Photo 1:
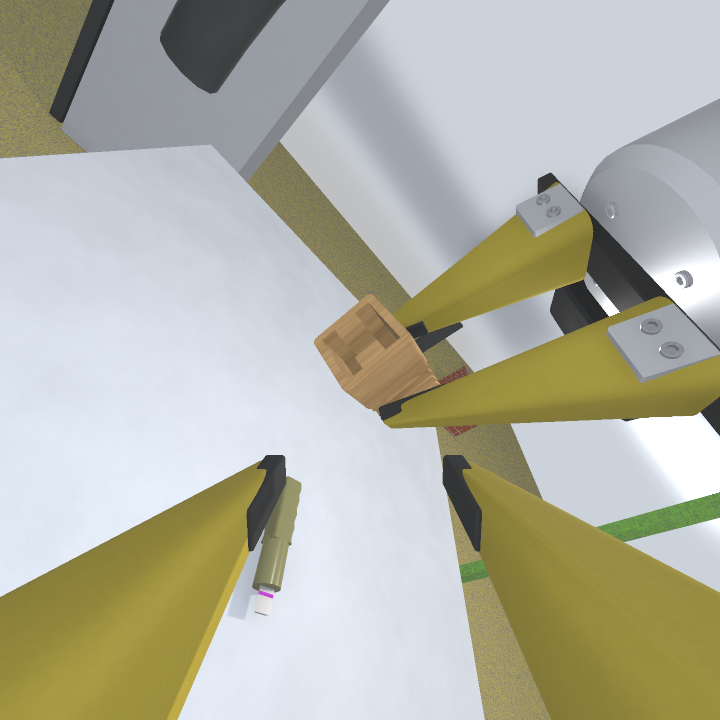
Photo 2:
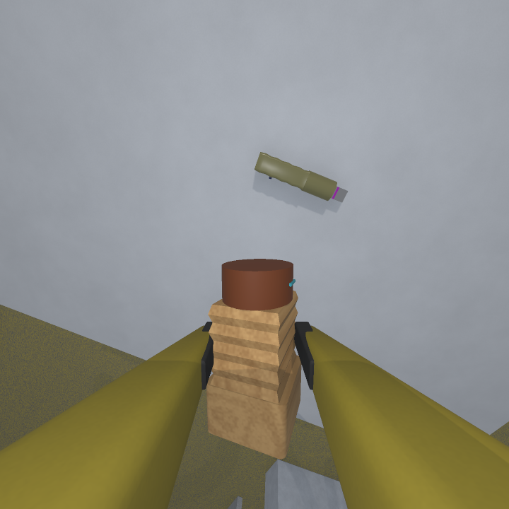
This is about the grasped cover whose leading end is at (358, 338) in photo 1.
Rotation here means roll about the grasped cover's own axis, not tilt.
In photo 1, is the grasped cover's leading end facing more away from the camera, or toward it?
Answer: Toward

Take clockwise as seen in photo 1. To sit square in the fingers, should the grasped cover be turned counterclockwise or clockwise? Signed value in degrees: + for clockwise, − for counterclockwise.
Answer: 21

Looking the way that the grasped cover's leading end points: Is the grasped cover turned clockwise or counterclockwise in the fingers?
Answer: Clockwise
